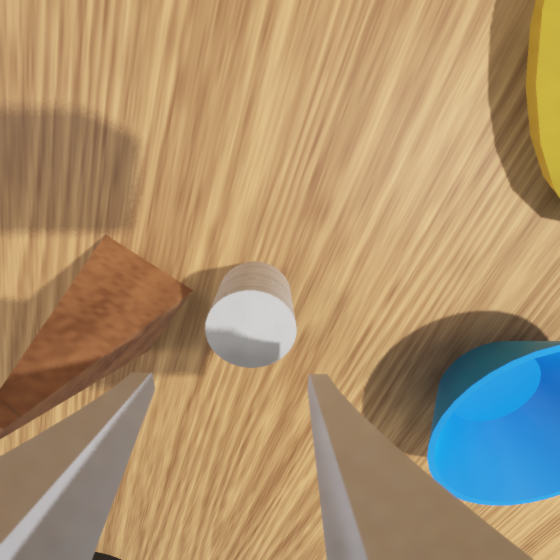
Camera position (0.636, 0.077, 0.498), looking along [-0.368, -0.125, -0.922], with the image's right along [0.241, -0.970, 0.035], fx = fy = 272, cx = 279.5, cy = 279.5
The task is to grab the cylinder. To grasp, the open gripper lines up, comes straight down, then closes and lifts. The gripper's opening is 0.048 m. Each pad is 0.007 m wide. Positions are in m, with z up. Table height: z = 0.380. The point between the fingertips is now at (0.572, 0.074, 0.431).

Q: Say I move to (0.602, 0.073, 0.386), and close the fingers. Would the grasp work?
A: No.

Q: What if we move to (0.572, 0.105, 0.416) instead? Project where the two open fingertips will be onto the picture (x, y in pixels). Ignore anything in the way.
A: (79, 334) and (219, 336)

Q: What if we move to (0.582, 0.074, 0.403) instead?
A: (184, 308) and (305, 311)
